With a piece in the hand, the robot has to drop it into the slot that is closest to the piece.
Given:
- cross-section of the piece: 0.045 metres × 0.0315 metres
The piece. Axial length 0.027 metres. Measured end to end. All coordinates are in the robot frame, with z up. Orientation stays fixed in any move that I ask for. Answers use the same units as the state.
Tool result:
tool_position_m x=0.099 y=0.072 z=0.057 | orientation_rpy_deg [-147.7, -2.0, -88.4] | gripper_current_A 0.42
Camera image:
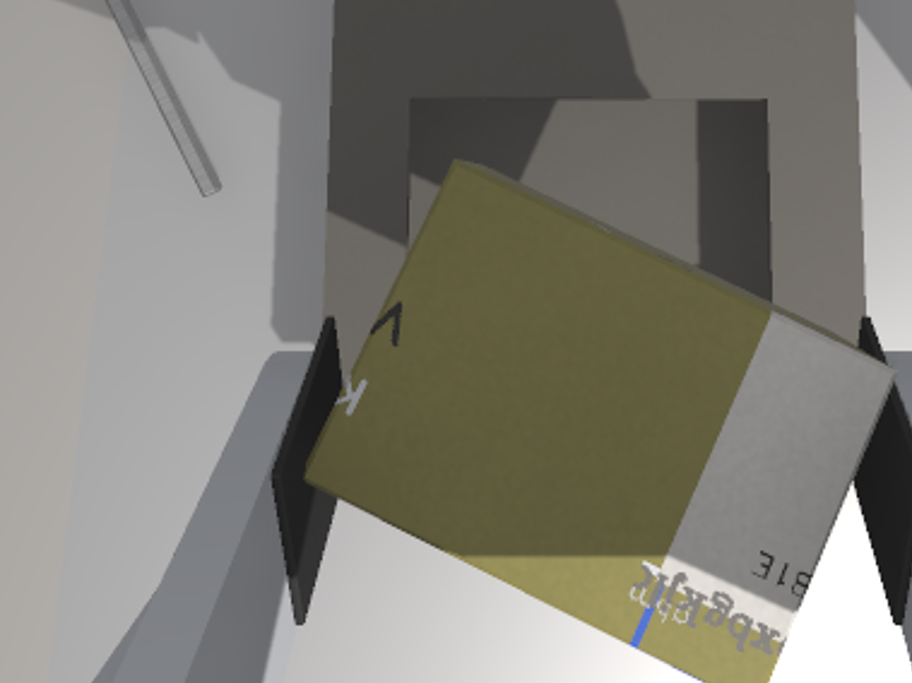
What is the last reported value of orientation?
[-147.7, -2.0, -88.4]
